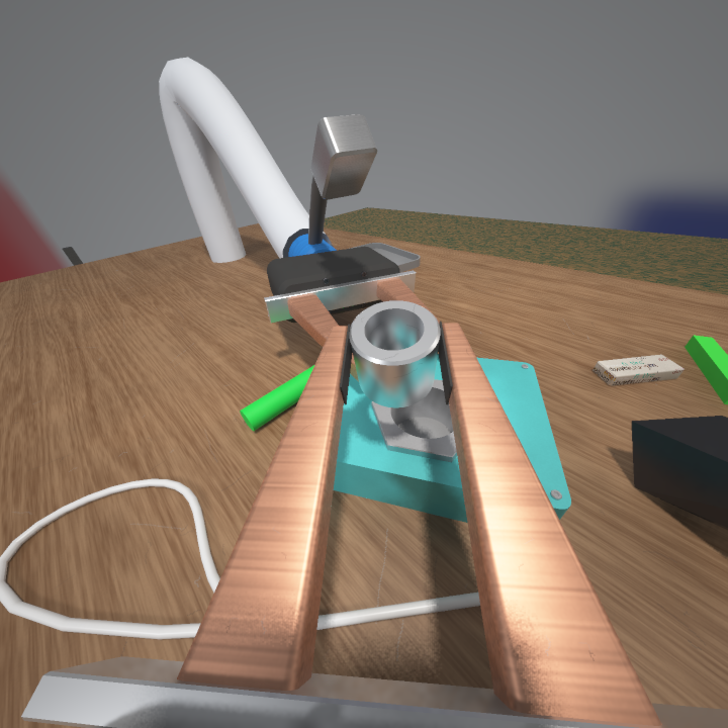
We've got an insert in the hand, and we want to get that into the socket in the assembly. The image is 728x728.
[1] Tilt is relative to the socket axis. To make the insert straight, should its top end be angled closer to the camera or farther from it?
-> It should be angled farther from the camera.
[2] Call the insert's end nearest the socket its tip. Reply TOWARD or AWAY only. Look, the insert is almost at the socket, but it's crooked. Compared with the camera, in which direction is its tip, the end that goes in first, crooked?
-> AWAY
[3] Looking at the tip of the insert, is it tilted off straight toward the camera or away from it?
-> Away
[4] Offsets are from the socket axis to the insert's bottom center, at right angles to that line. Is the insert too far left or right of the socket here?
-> left
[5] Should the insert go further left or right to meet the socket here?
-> right
